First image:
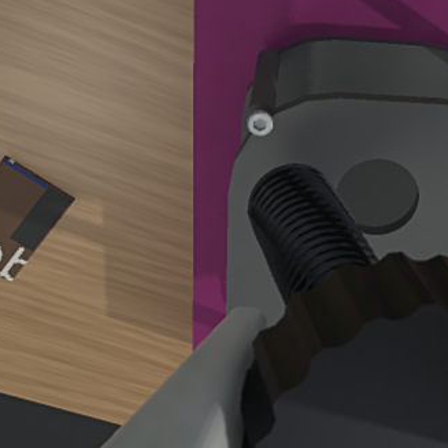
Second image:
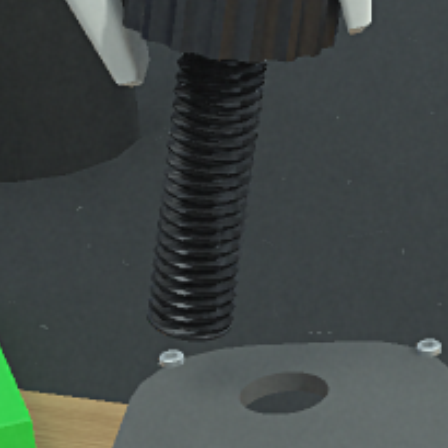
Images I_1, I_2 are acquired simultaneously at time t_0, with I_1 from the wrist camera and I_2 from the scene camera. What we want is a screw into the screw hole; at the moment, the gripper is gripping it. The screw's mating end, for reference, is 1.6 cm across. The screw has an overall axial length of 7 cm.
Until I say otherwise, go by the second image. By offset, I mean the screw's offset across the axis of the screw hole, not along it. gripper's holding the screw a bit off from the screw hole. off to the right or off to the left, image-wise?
to the left
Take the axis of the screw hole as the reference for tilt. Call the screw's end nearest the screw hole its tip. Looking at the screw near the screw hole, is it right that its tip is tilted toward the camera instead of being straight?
No
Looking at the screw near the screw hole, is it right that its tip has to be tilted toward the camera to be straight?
Yes
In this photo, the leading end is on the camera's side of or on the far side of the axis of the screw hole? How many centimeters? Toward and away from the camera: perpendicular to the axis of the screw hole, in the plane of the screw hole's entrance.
0.7 cm to the far side
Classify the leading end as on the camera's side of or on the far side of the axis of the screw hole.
Far side
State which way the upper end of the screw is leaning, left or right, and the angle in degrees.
Right, 13 degrees
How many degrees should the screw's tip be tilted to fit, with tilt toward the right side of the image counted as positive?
13°
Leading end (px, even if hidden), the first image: (291,202)
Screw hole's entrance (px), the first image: (377,197)
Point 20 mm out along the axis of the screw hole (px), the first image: (384,244)
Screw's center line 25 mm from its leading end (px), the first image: (324,268)
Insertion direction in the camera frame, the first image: [-0.14, -0.40, 0.90]
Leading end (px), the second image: (189,322)
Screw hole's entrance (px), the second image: (283,392)
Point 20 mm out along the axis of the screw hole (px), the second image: (273,291)
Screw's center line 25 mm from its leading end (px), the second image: (205,195)
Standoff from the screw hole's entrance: 1.3 cm
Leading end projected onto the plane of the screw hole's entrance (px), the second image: (197,386)
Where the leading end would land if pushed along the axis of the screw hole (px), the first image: (292,174)
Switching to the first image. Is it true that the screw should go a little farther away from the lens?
Yes
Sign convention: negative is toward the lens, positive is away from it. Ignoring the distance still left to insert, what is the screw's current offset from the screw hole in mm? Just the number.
-6
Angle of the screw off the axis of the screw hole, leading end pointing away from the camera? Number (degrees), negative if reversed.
-1
